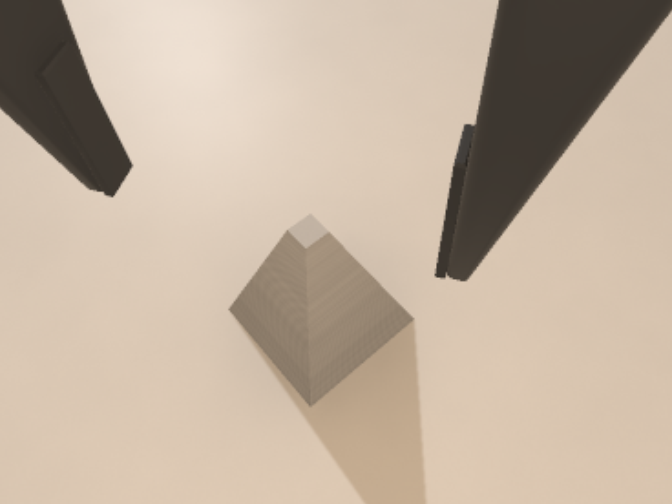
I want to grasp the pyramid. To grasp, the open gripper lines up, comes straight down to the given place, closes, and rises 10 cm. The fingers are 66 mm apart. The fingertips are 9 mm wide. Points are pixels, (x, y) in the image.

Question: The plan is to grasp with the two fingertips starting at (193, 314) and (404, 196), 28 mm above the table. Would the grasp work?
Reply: Yes.
